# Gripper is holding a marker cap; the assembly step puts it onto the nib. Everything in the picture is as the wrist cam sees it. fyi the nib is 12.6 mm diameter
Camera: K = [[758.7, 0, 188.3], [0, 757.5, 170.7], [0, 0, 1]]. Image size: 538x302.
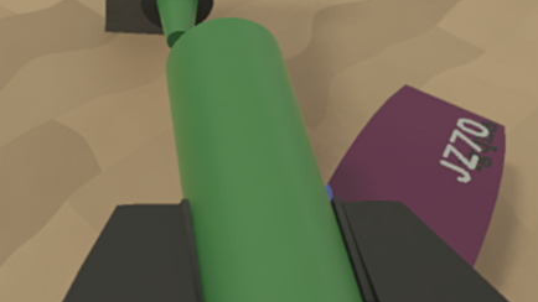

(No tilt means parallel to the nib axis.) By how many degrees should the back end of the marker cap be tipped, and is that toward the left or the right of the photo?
4°, toward the left.

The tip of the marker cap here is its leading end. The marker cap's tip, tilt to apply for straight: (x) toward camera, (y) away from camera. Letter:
x

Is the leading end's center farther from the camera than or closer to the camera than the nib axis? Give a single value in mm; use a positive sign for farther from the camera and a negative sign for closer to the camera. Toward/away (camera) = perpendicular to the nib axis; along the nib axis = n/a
3.8

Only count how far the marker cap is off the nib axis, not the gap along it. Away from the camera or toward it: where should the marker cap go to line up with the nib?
Toward it
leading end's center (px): [223, 65]
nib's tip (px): [179, 40]
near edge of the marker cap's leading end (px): [220, 16]
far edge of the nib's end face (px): [180, 50]
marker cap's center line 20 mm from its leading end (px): [245, 160]
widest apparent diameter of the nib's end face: 26 px
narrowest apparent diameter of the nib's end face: 20 px
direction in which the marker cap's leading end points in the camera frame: [-0.11, -0.71, 0.70]
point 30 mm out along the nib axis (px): [188, 202]
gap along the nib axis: 2.0 mm
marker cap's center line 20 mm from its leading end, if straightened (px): [234, 168]
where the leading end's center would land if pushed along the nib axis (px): [222, 57]
